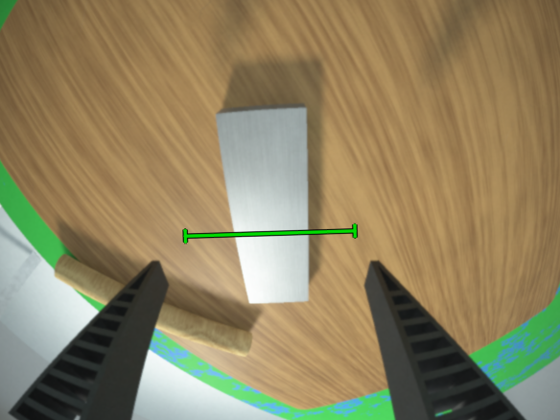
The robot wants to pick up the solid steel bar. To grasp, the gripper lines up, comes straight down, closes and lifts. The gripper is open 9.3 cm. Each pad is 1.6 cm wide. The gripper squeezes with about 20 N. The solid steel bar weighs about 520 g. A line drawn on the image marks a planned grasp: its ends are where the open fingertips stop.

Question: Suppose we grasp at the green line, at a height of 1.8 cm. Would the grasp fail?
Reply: Yes
